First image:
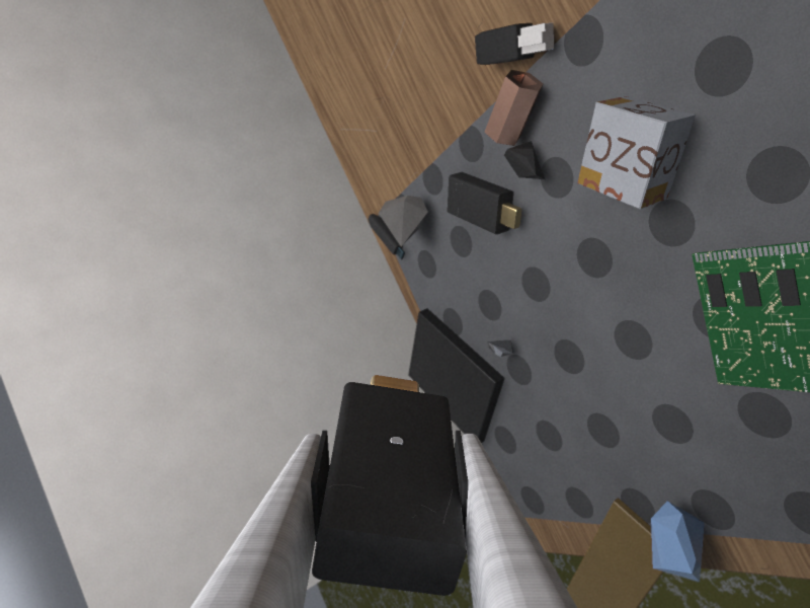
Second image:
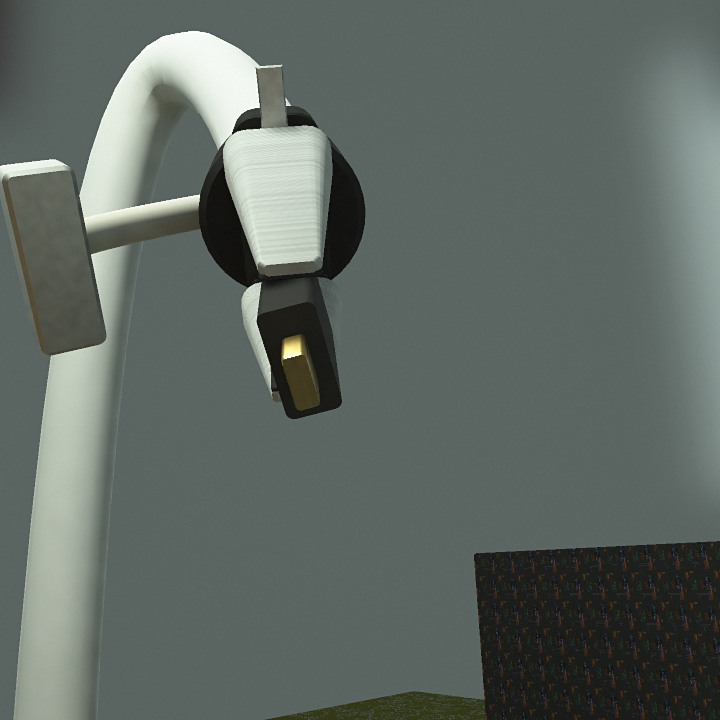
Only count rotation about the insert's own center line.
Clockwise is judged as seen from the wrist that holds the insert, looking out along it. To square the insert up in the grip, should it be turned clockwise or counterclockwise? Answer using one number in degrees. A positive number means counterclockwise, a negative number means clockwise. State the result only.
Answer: 11
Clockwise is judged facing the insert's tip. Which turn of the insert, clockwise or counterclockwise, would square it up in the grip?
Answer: Clockwise
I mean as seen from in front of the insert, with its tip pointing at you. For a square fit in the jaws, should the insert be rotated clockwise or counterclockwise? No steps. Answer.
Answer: Clockwise
